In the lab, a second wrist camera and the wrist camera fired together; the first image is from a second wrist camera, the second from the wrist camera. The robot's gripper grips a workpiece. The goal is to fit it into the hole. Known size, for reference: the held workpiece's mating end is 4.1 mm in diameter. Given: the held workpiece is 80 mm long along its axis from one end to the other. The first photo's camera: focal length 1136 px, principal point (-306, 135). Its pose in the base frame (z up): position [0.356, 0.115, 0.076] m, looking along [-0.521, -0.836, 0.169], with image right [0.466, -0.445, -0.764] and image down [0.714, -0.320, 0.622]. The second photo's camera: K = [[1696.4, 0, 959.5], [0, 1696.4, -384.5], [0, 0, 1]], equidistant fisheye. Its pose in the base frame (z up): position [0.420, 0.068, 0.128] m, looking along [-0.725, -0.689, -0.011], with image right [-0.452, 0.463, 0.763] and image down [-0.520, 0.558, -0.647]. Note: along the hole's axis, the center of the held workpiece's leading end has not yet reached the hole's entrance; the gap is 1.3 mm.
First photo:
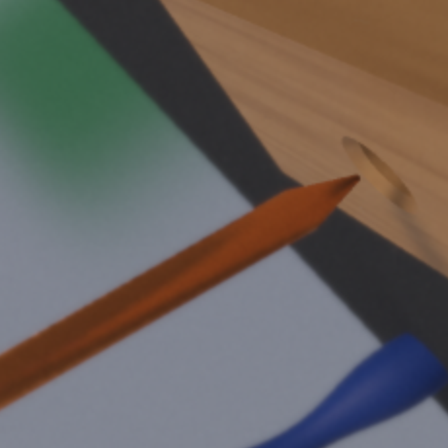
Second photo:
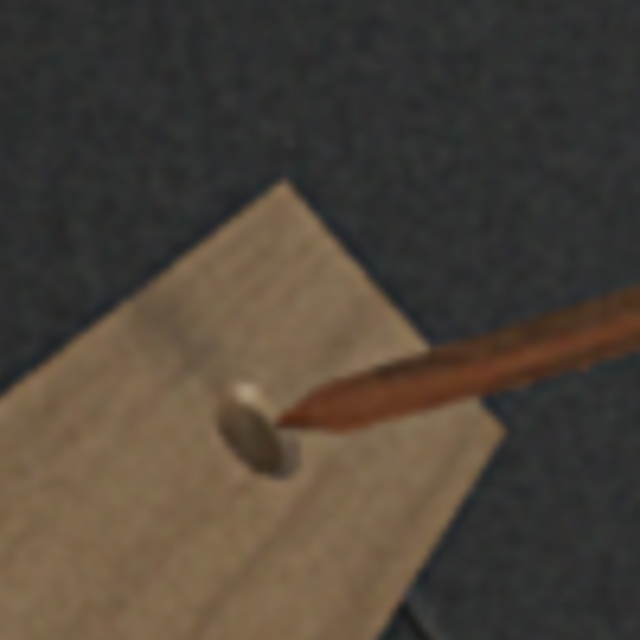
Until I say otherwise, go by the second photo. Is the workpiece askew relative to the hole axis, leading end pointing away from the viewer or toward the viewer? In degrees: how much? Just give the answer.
away, 9.6 degrees

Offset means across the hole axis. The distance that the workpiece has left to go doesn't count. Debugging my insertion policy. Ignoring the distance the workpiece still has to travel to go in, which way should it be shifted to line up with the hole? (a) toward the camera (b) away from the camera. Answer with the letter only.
a

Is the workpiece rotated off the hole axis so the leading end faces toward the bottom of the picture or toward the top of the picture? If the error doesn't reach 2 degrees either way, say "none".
up

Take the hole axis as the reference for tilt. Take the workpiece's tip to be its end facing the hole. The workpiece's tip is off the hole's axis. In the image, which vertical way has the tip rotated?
Up
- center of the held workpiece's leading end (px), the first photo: (358, 177)
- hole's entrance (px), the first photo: (379, 174)
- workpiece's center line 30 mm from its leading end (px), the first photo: (66, 344)
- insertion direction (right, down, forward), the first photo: [0.76, -0.62, -0.17]
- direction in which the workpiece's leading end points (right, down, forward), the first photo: [0.88, -0.47, 0.08]
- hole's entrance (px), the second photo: (256, 430)
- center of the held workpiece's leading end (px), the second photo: (276, 423)
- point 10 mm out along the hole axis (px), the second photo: (342, 363)
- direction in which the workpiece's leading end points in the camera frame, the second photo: [-0.88, 0.43, 0.20]
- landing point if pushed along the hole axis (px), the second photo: (265, 432)
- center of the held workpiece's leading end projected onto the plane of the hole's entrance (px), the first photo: (371, 167)

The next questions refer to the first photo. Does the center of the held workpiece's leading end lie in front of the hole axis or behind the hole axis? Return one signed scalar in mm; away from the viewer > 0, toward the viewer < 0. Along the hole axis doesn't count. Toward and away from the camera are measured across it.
0.2
